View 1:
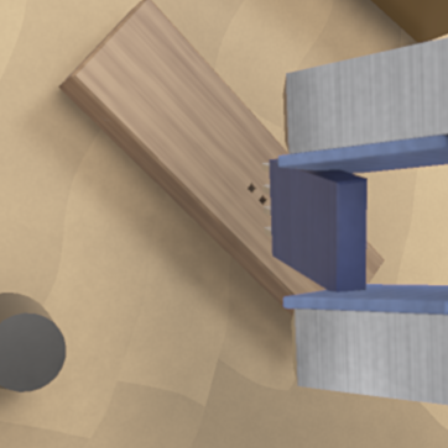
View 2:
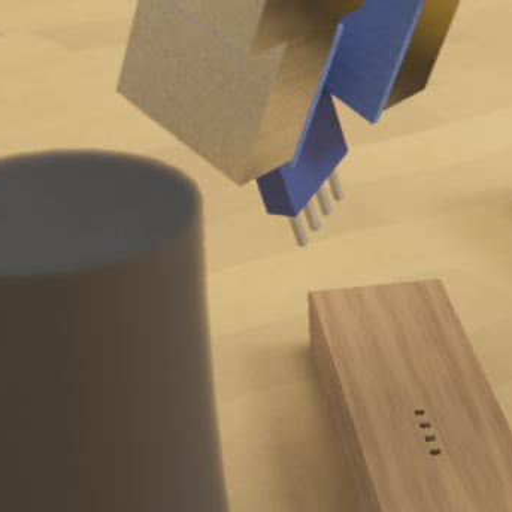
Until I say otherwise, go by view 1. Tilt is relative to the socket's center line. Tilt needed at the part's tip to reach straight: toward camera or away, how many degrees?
Toward, 6°
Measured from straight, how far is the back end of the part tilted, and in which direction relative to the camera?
6°, toward the camera
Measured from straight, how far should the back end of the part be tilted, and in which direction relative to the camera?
6°, away from the camera
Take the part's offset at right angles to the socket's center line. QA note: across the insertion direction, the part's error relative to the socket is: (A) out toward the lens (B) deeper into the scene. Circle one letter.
A
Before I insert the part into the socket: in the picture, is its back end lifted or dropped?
Dropped
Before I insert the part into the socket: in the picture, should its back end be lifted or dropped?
Lifted
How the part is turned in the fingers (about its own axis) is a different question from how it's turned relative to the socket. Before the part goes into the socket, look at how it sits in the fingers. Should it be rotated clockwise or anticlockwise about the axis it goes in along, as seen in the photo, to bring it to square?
It should be rotated clockwise.
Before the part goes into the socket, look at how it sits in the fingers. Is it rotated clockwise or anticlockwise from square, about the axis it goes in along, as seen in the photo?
It's rotated anticlockwise from square.
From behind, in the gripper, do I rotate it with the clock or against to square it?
with
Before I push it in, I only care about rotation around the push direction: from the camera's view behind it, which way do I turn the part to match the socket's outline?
Counterclockwise
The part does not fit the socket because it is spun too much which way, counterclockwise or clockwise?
clockwise
